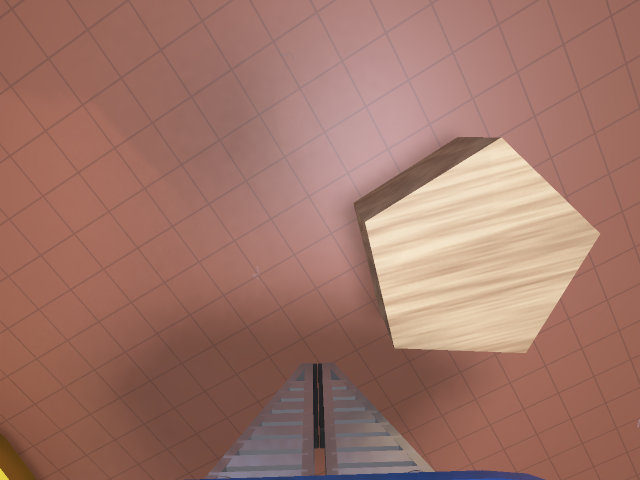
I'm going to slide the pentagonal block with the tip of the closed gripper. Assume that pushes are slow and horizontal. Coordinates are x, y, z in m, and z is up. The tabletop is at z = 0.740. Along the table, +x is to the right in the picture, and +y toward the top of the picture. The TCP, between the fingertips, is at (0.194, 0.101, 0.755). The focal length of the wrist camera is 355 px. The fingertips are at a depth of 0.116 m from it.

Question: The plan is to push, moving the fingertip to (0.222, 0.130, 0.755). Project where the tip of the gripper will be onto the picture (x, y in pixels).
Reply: (406, 290)

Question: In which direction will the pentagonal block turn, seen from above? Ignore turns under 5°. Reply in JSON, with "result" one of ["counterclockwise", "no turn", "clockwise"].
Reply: {"result": "no turn"}
